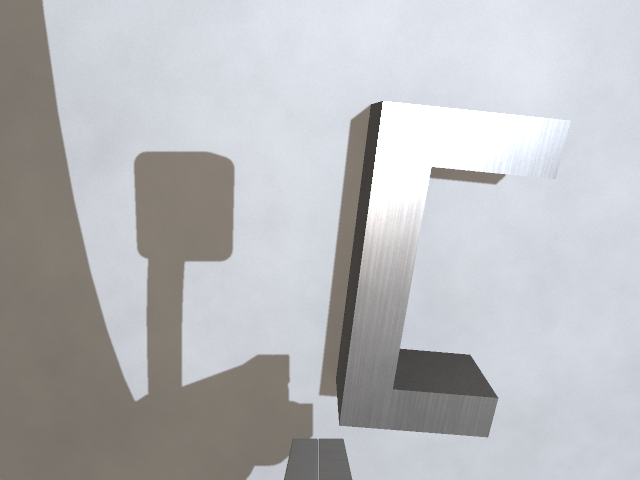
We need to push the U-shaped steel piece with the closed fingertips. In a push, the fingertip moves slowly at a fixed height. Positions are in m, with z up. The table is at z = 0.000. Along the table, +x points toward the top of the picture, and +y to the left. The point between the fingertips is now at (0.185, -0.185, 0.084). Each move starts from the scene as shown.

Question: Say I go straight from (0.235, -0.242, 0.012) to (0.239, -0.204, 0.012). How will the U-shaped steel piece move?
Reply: It slides, and turns counterclockwise by about 15° (seen from above).

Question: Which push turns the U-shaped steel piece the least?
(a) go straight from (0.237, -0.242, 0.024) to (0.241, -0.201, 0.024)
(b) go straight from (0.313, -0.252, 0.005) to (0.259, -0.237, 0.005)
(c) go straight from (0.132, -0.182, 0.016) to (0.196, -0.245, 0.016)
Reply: (b)

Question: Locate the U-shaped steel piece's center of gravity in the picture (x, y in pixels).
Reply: (409, 272)

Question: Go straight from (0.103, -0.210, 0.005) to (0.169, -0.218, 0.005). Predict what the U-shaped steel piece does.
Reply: It slides along with almost no turn.

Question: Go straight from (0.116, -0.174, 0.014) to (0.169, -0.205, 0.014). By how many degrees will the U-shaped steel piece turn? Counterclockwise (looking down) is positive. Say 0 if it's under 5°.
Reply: 0

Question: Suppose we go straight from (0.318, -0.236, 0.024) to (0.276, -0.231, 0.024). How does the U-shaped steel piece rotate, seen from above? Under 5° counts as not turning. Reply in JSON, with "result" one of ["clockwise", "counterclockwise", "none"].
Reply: {"result": "none"}
